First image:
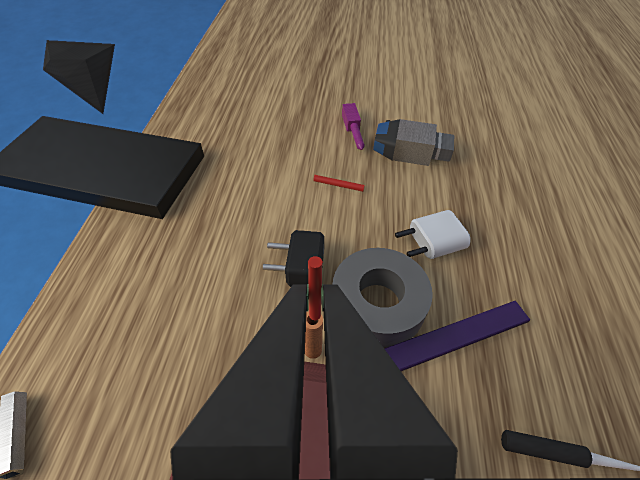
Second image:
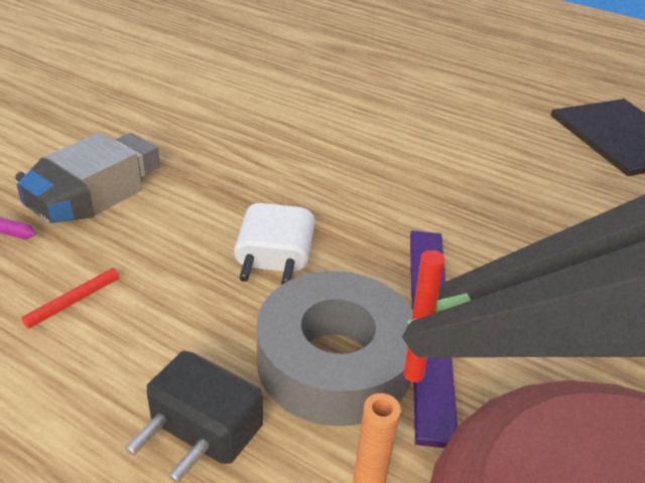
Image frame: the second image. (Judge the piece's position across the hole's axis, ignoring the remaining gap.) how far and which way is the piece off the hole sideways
7.2 mm right
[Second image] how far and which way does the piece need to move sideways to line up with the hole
7.2 mm left
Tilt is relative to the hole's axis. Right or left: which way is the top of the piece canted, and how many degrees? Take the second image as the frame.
Left, 2 degrees
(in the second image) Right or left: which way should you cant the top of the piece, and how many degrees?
Right, 2 degrees
